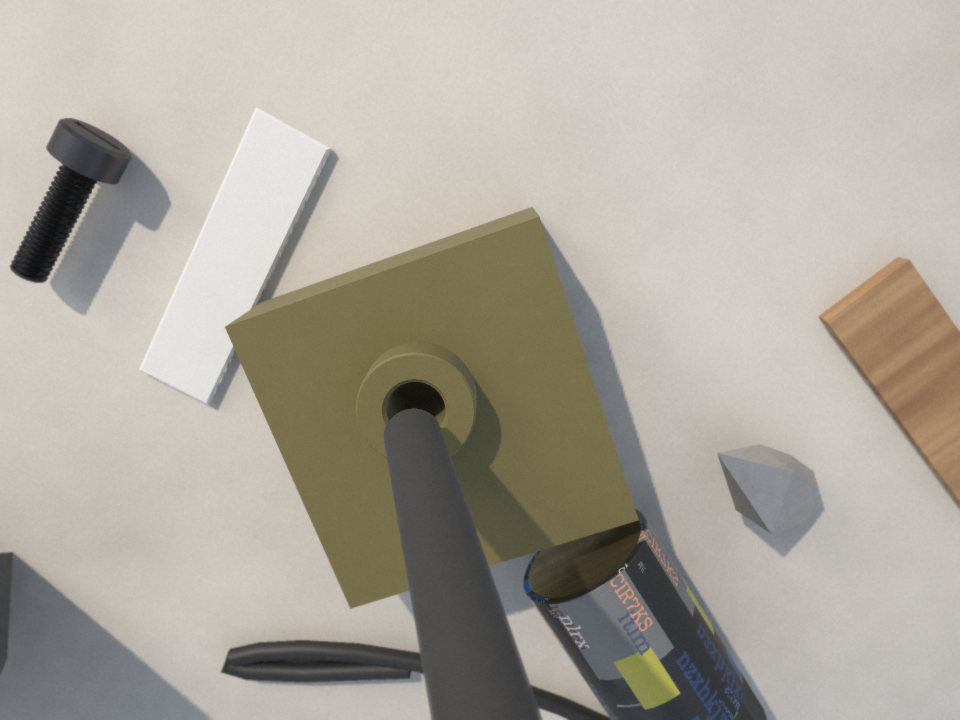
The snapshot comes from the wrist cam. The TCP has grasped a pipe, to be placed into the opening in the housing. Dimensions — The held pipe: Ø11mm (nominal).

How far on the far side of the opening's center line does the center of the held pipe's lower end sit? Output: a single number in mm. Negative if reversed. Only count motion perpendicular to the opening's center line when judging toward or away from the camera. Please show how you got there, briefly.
Tip at (412, 435), opening at (415, 411)
Gap along the axis ≈ 5.6 mm
Pushed straight in, it lands at (415, 425)
Its miss has a component of 13.4 px further from the camera
Scale that way ≈ 4.78 px/mm
Offset = 13.4 / 4.78 = 2.8 mm
Final answer: +2.8
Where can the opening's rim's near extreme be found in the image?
(423, 384)
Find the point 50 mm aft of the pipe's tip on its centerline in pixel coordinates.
(452, 590)
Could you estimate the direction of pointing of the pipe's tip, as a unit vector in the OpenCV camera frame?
[-0.19, -0.31, 0.93]
